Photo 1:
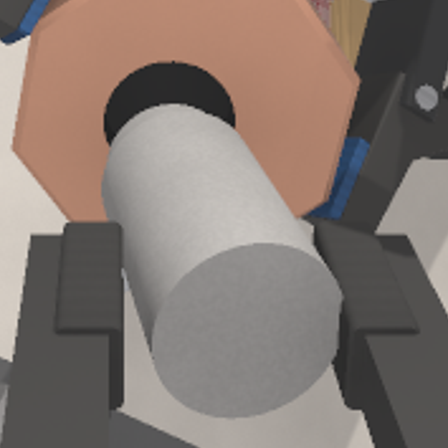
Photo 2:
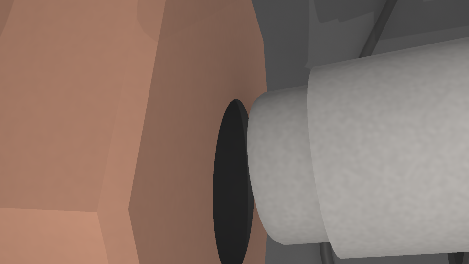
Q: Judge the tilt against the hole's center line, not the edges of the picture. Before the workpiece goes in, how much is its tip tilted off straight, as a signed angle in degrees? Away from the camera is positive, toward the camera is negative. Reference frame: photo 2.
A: +7°
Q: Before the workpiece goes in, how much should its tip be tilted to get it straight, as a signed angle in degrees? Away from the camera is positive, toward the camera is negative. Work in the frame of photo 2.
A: -7°
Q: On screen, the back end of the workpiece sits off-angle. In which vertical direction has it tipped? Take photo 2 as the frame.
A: Up
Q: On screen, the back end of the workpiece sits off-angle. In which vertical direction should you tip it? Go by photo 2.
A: Down
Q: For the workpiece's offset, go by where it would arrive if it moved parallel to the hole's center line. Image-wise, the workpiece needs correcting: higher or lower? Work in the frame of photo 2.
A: Lower
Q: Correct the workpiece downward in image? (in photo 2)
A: Yes
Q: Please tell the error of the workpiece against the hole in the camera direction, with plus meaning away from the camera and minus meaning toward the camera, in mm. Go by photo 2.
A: +4.3 mm
